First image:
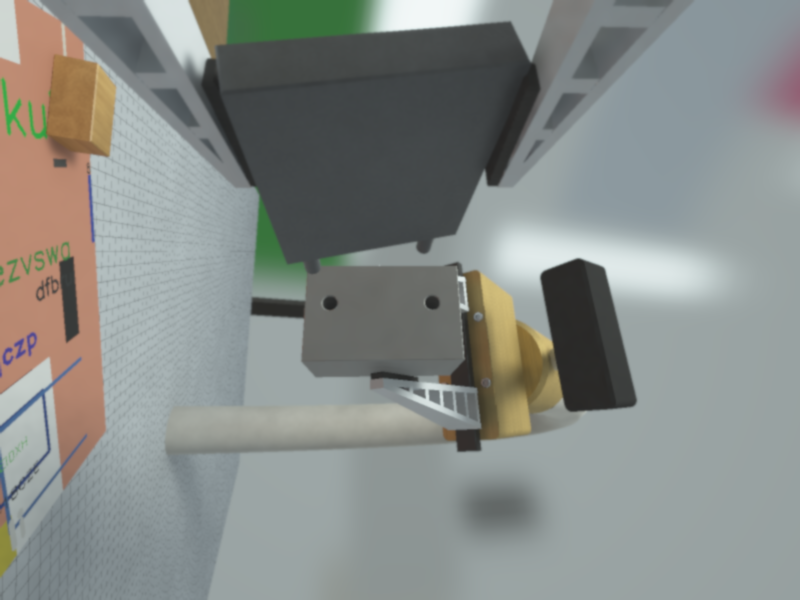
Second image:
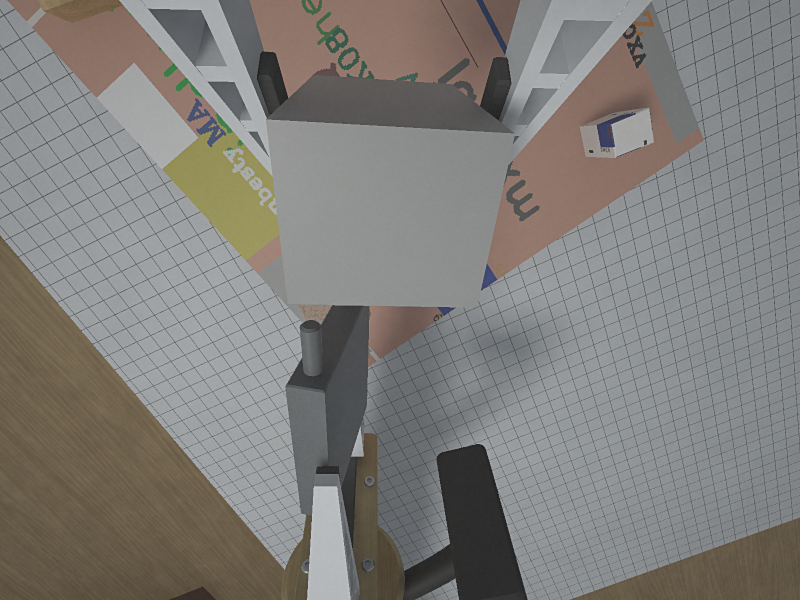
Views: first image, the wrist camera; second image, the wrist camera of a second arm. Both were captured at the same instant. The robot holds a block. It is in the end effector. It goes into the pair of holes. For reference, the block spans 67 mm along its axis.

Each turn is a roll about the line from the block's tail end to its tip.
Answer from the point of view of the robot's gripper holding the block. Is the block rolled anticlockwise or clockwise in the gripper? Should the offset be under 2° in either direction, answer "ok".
Anticlockwise
